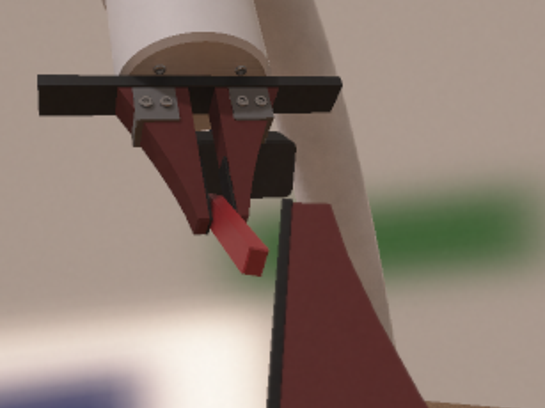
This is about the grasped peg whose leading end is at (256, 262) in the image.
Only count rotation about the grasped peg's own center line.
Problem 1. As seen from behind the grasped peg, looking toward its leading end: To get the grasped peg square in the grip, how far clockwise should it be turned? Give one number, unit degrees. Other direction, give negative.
15

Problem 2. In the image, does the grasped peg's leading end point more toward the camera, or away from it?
Toward

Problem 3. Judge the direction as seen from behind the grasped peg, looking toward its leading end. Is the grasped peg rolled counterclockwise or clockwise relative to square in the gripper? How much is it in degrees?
Counterclockwise, 15°
